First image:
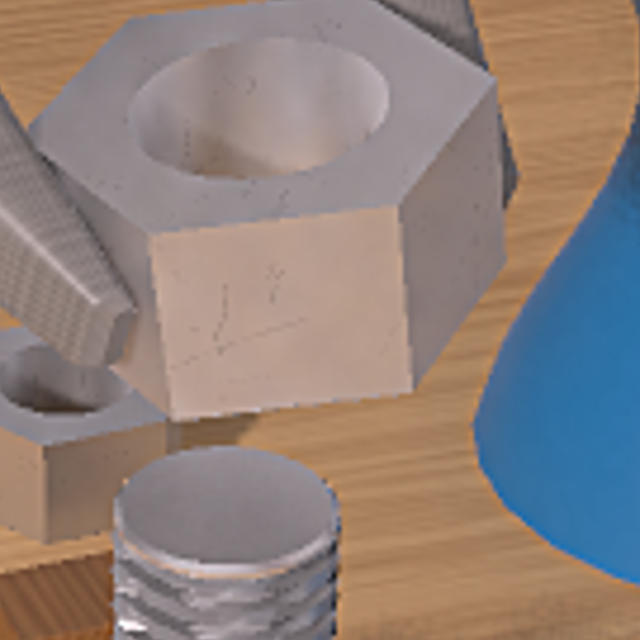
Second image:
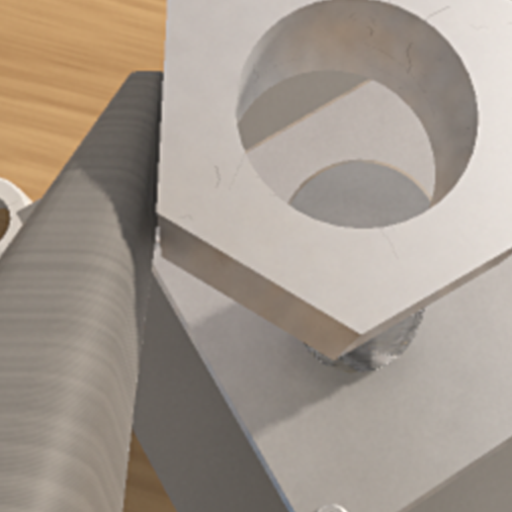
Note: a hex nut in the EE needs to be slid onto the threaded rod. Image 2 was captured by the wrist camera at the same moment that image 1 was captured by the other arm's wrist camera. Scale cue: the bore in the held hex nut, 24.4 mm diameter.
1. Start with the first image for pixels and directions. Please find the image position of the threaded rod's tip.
(226,504)
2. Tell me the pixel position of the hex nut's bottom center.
(278,292)
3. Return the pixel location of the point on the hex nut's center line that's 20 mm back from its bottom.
(258,110)
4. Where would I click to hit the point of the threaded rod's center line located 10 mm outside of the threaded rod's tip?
(228,419)
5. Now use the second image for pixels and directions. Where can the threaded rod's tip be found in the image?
(361,238)
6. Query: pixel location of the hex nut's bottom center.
(332,167)
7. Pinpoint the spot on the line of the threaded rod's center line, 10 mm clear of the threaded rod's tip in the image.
(363,219)
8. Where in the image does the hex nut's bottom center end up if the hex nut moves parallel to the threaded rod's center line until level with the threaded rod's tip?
(334,219)
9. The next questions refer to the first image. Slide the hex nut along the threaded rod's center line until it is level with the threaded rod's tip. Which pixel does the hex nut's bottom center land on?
(272,505)
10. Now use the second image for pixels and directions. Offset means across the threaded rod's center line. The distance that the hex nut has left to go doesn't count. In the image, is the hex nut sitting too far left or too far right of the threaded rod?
Left
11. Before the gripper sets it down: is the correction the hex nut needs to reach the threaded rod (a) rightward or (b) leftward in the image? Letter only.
a
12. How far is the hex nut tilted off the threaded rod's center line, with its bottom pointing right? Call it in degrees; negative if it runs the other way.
-8
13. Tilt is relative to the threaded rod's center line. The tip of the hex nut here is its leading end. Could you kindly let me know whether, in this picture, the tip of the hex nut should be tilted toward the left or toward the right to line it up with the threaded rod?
The tip should be tilted toward the right.
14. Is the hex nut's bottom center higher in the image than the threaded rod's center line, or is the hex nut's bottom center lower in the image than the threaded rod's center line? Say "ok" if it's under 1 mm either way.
Higher
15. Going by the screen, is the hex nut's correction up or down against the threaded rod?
The correction is down on the screen.
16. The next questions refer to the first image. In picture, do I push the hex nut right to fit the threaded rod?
No
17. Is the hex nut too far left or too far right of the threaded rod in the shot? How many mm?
Right, 5 mm
